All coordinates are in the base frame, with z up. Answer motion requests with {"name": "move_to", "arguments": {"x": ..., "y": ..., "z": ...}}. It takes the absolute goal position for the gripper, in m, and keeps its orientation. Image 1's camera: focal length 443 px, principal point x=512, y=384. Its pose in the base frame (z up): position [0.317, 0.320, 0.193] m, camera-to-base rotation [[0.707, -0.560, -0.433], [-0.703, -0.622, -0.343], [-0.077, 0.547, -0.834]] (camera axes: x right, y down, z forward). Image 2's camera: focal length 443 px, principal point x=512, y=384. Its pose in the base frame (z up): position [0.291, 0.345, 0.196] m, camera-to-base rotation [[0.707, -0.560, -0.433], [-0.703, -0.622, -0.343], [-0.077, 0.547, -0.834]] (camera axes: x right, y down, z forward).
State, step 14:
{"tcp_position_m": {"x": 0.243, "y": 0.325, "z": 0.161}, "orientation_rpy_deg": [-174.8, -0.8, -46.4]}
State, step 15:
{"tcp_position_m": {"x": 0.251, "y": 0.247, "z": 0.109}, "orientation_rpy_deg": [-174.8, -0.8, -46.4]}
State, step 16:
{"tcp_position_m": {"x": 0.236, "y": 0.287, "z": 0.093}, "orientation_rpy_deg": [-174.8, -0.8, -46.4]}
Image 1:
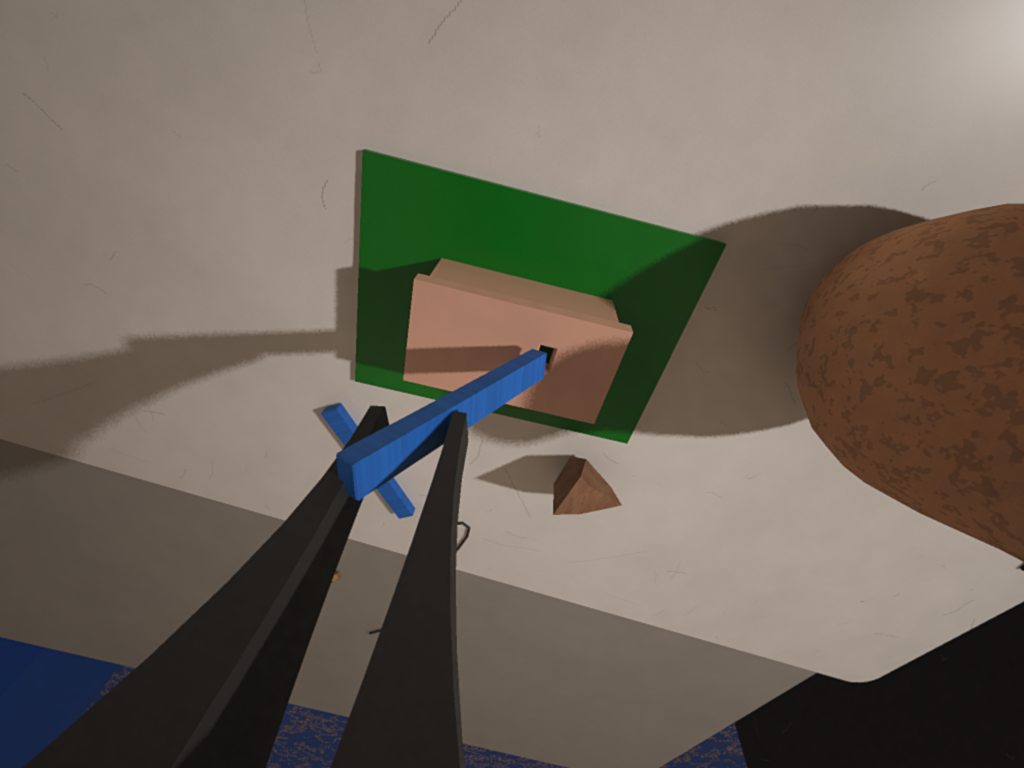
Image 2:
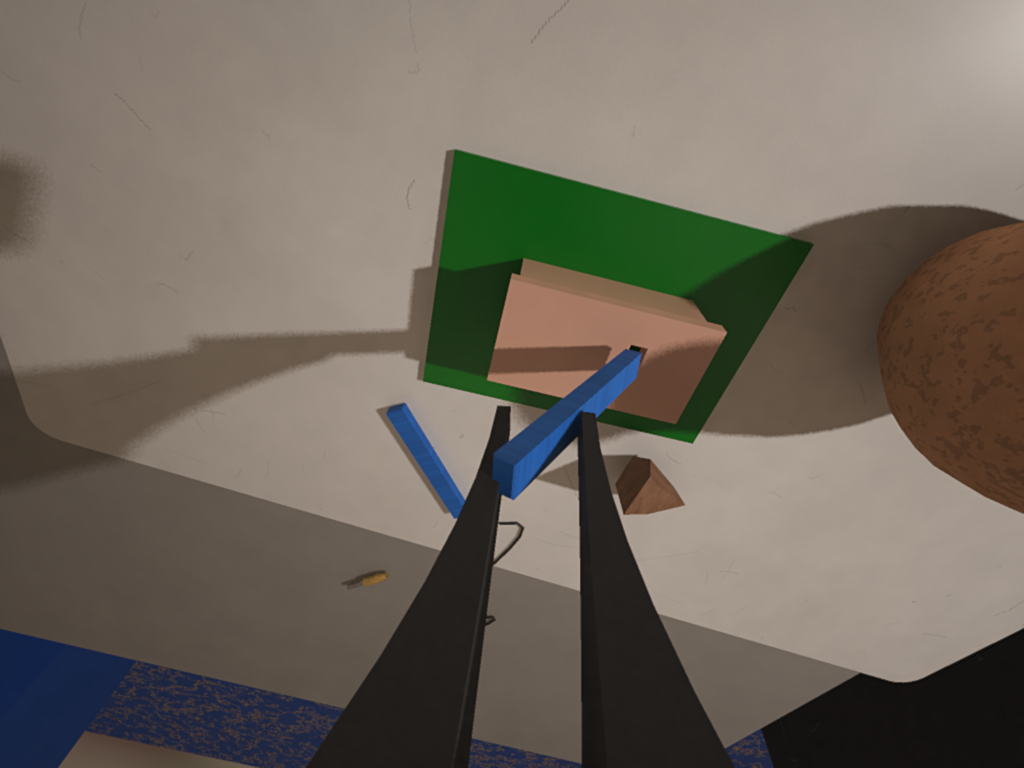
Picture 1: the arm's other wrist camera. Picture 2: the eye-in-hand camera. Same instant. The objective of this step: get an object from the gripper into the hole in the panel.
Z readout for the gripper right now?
0.093 m
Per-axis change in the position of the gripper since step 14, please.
{"x": -0.007, "y": -0.038, "z": -0.068}
